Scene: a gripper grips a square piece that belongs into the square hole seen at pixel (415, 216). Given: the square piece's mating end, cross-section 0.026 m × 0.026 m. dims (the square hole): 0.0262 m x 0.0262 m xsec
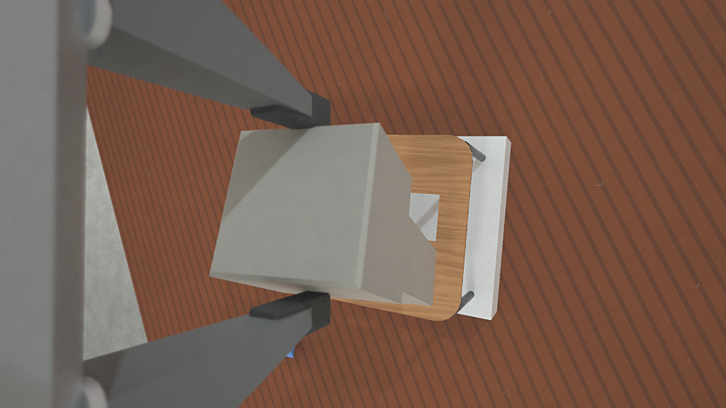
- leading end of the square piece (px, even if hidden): [408, 276]
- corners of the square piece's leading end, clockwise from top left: [387, 251], [434, 253], [430, 303], [382, 299]
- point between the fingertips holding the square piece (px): [318, 211]
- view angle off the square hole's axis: 19 degrees
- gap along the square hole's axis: 34.2 mm
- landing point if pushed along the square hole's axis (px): [429, 267]
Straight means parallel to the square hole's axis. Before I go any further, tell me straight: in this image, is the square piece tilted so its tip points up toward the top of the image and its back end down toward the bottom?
No
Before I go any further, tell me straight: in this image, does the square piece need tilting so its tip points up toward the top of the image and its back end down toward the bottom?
Yes
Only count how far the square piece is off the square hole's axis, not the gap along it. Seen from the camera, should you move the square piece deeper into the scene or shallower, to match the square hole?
Deeper
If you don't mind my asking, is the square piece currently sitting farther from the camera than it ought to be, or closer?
closer
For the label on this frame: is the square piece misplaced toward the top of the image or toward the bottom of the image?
Bottom
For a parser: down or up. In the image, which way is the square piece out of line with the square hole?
down
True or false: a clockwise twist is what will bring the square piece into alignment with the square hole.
True
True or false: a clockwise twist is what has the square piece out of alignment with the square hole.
False
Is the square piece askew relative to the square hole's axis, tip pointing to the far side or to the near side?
far side
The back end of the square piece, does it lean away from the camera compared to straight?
No
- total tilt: 18 degrees
